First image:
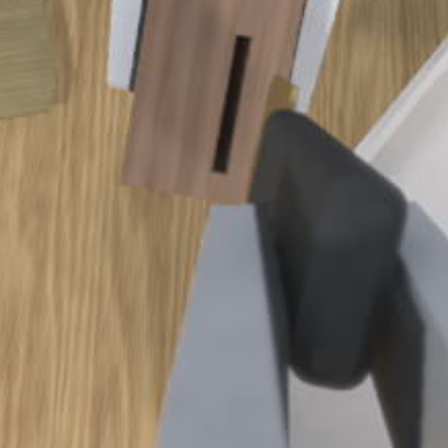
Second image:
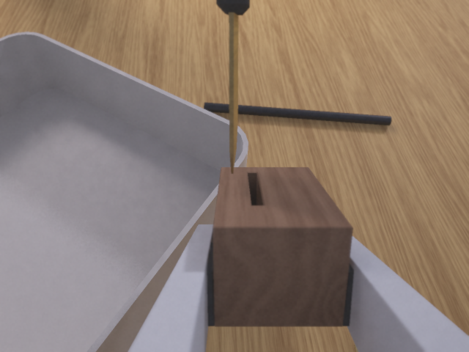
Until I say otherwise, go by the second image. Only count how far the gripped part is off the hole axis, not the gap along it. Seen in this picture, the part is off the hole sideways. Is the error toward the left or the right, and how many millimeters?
Toward the left, 6.3 mm
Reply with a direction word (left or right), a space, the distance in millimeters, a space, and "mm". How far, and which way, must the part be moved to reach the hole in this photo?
right 6.3 mm
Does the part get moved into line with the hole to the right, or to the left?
right
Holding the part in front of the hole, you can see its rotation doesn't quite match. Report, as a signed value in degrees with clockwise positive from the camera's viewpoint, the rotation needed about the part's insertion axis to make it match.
-3 degrees
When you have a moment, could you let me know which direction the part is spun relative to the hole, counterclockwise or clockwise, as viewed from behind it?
Clockwise
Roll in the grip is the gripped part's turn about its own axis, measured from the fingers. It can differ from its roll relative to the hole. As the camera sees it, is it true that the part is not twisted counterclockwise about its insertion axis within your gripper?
Yes
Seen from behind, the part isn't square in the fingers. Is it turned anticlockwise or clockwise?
clockwise
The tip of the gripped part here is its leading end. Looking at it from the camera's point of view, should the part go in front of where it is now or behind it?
front
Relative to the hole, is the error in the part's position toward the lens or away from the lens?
Away from the lens
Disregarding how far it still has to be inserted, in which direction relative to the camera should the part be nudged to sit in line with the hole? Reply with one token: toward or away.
toward
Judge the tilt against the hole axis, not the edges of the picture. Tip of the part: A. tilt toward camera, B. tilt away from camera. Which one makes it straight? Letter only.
A
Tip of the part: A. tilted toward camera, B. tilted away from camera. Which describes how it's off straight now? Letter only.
B
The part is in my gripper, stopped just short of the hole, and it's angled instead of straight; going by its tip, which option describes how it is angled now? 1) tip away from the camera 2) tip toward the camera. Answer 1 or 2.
1
